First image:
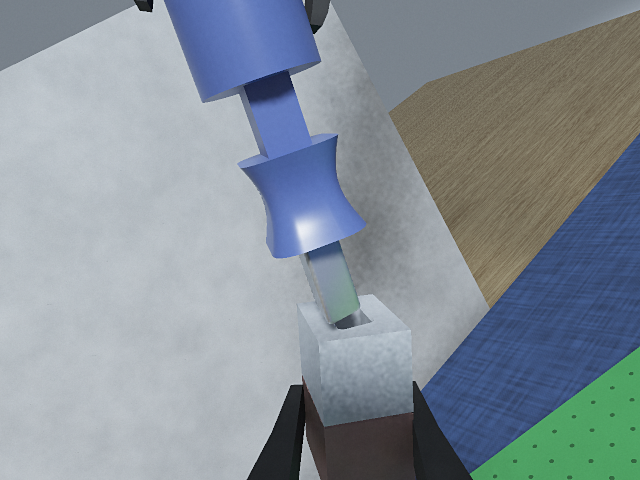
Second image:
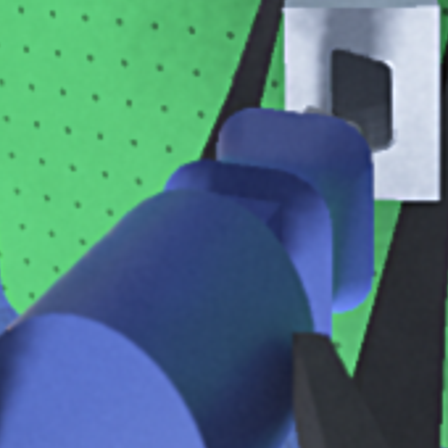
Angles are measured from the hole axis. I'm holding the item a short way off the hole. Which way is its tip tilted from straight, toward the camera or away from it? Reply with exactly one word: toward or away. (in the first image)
away
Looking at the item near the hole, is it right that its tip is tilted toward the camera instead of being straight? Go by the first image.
No
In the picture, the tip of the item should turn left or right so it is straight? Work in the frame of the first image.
left
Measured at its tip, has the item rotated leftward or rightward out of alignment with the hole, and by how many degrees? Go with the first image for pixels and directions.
Rightward, 15°
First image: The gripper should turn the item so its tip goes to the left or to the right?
So the tip goes to the left.
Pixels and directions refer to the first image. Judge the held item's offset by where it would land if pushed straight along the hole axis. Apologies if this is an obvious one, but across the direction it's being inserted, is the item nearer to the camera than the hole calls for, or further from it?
nearer
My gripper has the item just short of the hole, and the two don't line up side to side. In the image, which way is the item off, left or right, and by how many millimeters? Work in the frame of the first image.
Left, 2 mm
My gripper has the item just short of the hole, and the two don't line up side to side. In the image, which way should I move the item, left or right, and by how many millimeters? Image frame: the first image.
Right, 2 mm
